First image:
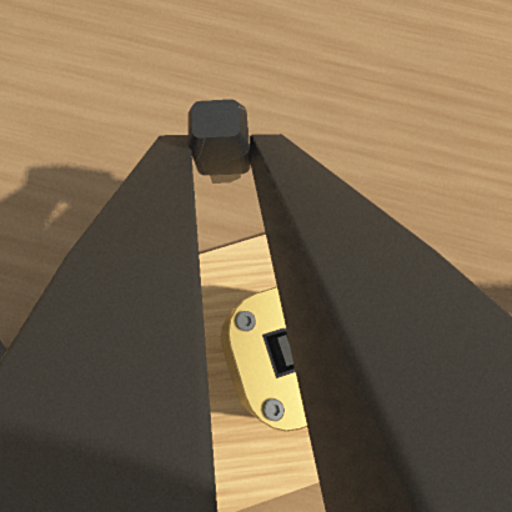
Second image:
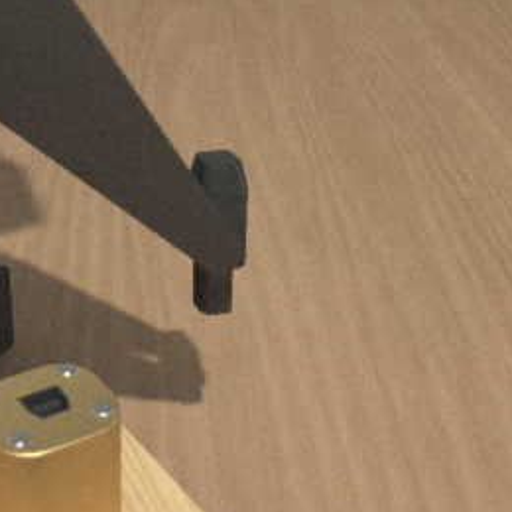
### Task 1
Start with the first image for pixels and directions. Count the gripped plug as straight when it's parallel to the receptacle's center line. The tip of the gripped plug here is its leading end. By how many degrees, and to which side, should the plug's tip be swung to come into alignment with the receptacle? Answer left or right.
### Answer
6.9 degrees, left
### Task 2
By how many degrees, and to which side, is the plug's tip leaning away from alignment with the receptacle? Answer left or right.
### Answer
6.9 degrees, right
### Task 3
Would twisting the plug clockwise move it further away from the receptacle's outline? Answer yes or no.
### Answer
Yes
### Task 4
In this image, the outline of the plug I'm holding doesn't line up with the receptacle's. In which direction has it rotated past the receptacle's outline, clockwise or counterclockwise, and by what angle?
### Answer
Clockwise, 15.8°.
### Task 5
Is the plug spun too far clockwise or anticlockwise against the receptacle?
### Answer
clockwise
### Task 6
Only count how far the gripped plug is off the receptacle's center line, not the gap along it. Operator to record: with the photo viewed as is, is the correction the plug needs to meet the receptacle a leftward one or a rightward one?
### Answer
Rightward
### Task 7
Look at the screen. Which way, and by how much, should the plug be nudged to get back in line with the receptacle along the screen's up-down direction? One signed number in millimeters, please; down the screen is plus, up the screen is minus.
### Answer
+42.3 mm
